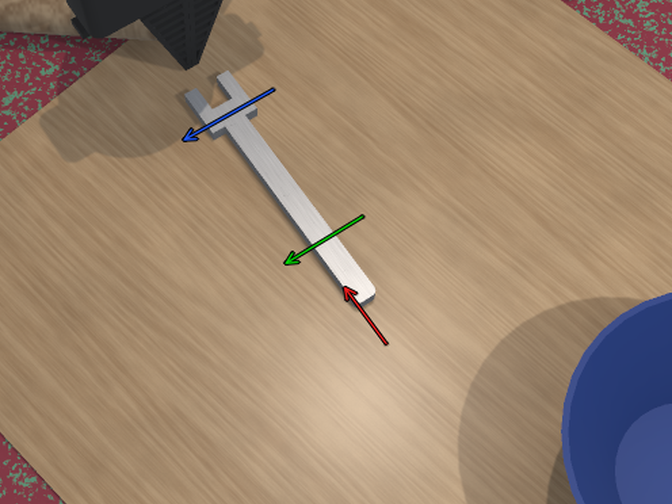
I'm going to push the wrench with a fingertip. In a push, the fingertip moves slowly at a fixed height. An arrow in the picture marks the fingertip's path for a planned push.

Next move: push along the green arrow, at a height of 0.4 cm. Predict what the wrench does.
It slides, and turns clockwise by about 20° (seen from above).
